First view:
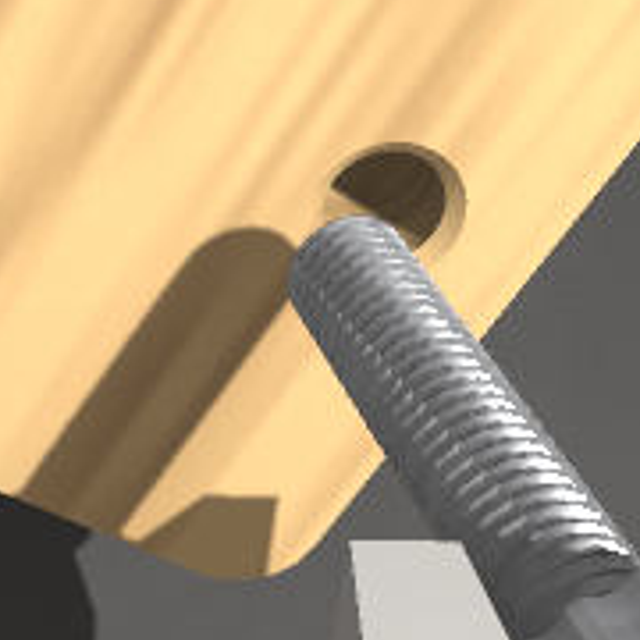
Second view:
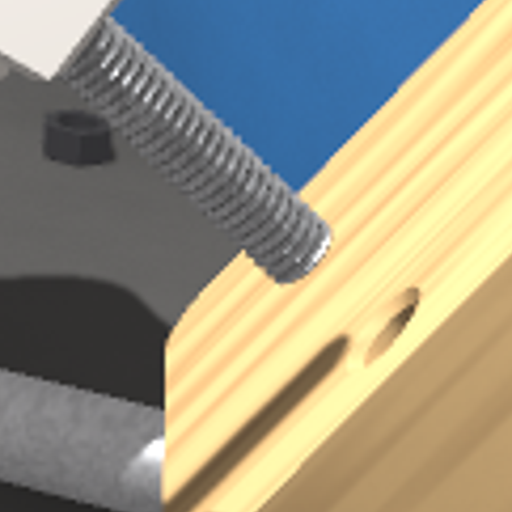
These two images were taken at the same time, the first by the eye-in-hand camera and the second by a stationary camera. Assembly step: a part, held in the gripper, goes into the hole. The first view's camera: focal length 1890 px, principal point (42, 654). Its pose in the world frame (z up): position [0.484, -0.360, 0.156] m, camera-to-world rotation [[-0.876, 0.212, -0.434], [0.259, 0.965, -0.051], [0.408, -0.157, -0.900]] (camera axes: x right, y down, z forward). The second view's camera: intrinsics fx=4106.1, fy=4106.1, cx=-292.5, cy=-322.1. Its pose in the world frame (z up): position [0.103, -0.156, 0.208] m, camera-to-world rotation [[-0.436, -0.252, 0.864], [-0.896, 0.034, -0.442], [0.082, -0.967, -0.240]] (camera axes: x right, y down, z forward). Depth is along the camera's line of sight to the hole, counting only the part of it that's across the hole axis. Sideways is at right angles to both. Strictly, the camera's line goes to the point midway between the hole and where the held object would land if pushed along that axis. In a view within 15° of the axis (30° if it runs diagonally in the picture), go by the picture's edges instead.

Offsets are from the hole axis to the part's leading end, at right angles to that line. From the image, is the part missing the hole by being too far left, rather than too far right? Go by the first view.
Yes

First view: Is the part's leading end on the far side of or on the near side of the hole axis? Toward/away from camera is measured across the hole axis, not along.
Near side

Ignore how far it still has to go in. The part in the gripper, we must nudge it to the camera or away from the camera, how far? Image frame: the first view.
Away from the camera, 3 mm.

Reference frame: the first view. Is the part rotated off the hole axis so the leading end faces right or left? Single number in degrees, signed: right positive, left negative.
-10
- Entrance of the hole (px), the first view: (386, 216)
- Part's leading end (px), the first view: (344, 269)
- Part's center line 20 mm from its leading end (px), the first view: (466, 449)
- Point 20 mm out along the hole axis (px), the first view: (443, 383)
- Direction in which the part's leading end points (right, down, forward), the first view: [-0.21, -0.64, 0.74]
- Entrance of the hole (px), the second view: (383, 329)
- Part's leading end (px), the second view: (303, 255)
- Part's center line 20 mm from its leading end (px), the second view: (166, 124)
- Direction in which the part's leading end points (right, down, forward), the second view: [0.70, 0.67, 0.24]
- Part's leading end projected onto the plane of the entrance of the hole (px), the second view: (375, 316)
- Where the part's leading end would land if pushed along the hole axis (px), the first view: (323, 196)

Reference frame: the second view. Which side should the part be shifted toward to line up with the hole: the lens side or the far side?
the lens side
